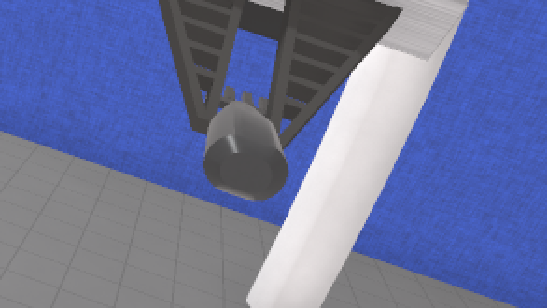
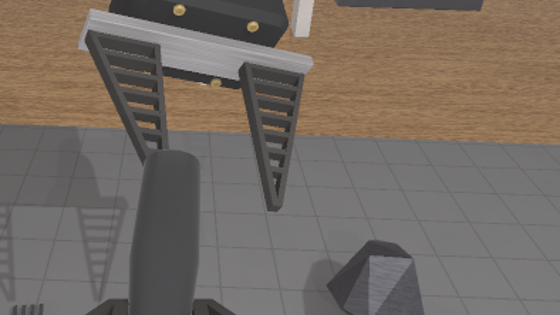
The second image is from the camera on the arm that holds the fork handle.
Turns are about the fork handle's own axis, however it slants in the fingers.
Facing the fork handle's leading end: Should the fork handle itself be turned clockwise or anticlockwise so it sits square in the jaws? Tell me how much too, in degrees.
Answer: Clockwise, 1°
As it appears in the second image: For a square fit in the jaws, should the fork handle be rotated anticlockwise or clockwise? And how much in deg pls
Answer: Anticlockwise, 1°
